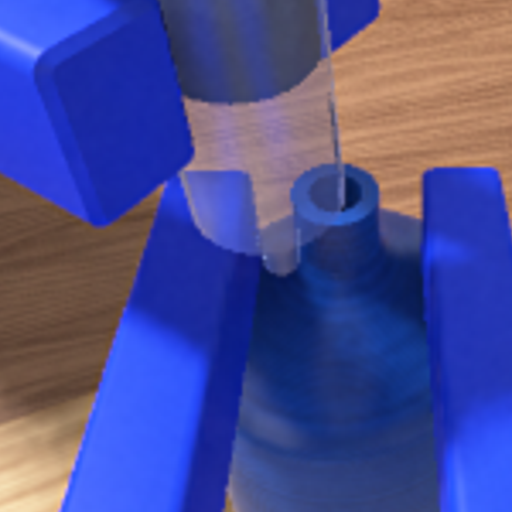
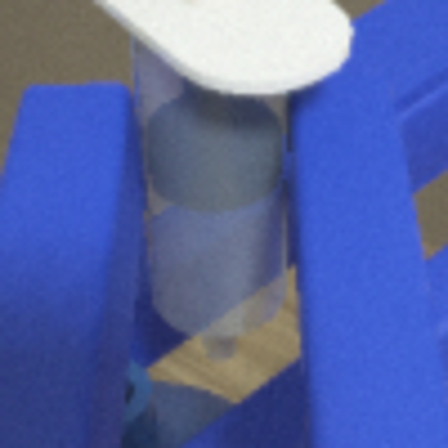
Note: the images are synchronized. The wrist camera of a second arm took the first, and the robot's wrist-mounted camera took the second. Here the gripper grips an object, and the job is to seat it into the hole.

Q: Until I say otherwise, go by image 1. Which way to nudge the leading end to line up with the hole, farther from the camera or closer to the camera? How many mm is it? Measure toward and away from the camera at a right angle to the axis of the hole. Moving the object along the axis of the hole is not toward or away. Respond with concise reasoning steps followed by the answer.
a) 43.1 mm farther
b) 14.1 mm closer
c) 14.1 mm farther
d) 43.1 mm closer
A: Image 1: leading end at (282, 261), hole at (335, 193)
Image 2: leading end at (221, 349), hole at (104, 392)
Let g be the gap along the axis, d the offset away from image 1's camera, and s the offset to the right in image 1
s ≈ -7.9 mm
In image 1 it looks -8.1 mm out along the axis: 0.71 g + 0.7 d + 0.03 s = -8.1
In image 2 it looks 1.9 mm out along the axis: 0.64 g - 0.38 d + 0.67 s = 1.9
Solving: g = 2.9 mm, d = -14.1 mm
Final answer: c
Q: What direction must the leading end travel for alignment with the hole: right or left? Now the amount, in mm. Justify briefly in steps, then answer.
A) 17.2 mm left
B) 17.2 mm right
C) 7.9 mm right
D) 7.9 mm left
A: Leading end at (282, 261), hole at (335, 193)
Gap along the axis ≈ 2.9 mm
Pushed straight in, it lands at (285, 275)
Its miss has a component of 59.3 px left
Scale that way ≈ 7.53 px/mm
Offset = 59.3 / 7.53 = 7.9 mm
Final answer: C
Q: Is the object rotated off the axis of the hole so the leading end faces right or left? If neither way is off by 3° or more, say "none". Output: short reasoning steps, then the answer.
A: Leading end at (282, 261)
30 mm back along its center line: (244, 73)
If it were straight, that would be at (251, 67)
The difference has a component of 8.0 px left
At about 10.34 px/mm, that's 8.0 / 10.34 = 0.8 mm
Its back end leans asin(0.8 / 30) = 2° that way, so its leading end points right
Final answer: none
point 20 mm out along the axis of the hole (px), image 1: (326, 79)
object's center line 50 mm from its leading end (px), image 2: (212, 47)
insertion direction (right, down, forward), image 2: [-0.06, 0.78, 0.63]
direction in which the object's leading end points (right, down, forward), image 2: [-0.09, 0.78, 0.62]
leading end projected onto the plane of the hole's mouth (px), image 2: (222, 363)
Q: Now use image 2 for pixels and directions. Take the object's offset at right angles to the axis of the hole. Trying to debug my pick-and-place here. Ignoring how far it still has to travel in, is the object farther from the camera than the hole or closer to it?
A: Farther
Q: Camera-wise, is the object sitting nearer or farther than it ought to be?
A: farther
